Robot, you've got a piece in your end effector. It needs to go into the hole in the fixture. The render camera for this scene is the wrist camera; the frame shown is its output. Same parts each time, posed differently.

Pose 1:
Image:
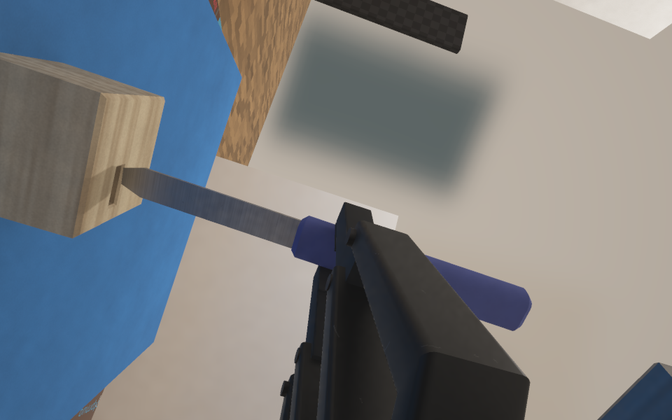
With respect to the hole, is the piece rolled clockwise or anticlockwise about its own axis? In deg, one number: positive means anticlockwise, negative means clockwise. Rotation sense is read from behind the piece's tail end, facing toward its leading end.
+6
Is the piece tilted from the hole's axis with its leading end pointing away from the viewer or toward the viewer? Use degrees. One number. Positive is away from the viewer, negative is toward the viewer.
+7

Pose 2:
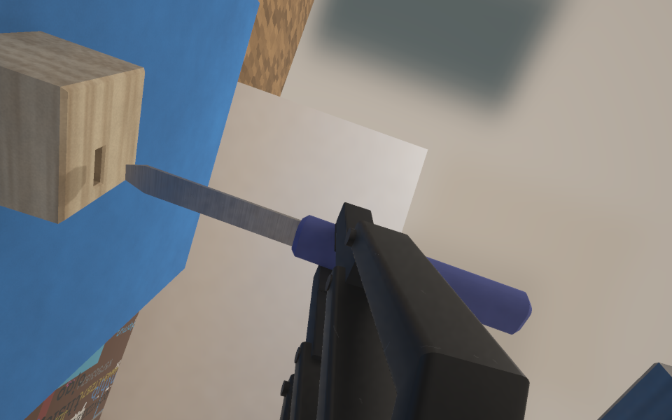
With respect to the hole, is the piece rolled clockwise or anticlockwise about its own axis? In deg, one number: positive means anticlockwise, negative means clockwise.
+3
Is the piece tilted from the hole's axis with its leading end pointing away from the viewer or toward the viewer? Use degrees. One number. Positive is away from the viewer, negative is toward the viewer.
+6

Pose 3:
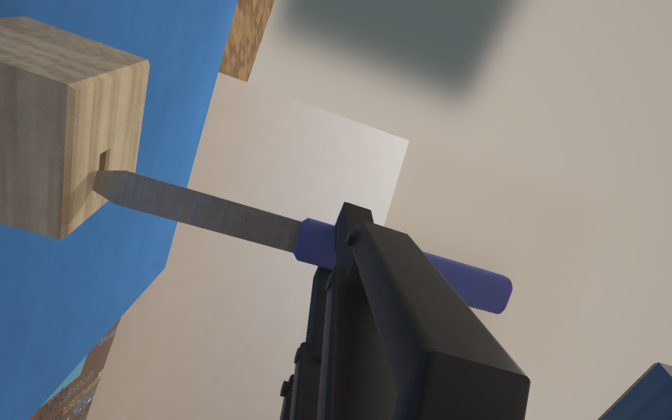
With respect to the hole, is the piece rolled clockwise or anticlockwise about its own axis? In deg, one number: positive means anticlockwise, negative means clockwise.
-21
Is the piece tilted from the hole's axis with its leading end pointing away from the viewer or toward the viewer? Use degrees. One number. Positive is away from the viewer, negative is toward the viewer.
-3

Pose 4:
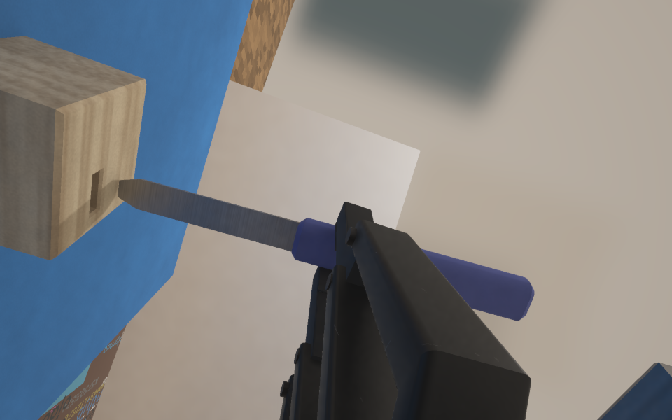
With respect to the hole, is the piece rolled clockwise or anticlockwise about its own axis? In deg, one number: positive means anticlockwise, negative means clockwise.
-11
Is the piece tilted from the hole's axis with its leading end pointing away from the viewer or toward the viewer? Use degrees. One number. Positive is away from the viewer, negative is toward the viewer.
+8

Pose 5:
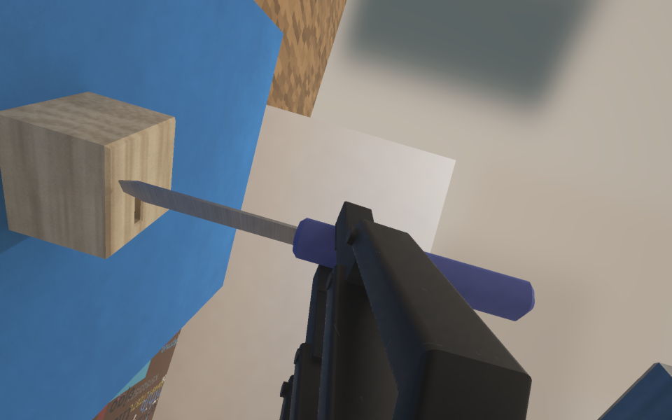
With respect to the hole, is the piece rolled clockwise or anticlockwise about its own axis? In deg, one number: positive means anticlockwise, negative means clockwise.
+27
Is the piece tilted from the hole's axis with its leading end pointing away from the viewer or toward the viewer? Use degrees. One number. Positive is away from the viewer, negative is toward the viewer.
+1

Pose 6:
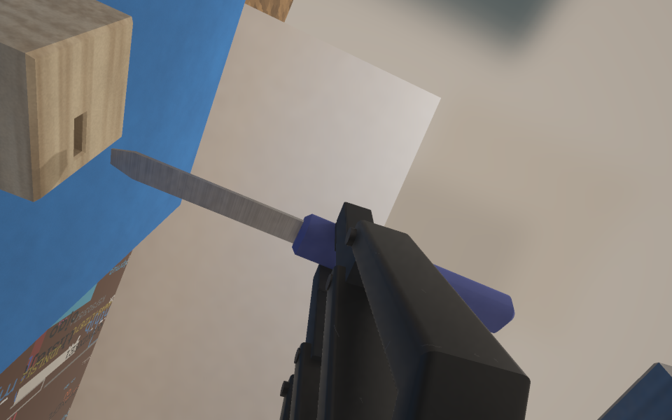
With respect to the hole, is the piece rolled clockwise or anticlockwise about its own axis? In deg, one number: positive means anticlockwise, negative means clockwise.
+3
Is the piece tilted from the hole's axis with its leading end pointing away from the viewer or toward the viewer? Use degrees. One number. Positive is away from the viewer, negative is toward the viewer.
0

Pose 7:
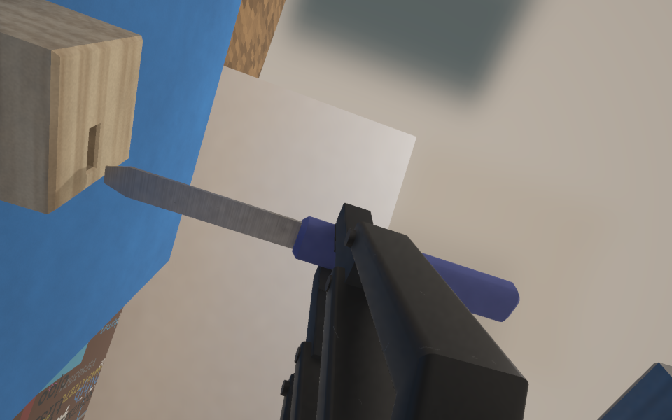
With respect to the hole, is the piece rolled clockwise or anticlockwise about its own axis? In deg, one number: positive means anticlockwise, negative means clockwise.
0
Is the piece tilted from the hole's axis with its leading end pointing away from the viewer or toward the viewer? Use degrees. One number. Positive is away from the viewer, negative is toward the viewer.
0

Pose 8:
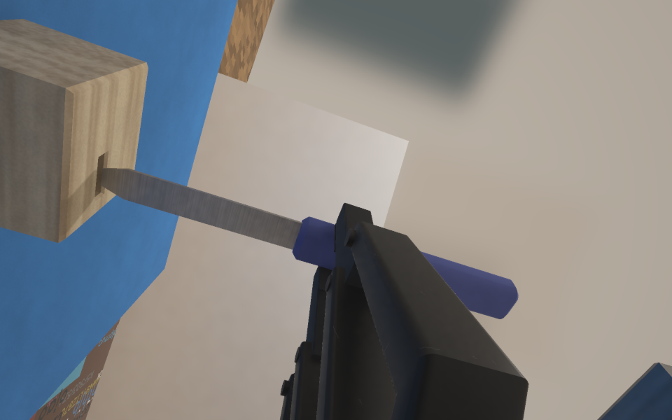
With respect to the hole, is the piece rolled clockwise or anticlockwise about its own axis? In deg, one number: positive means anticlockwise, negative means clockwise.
0
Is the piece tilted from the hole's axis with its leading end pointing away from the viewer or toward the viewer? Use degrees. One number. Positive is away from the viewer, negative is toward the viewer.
0
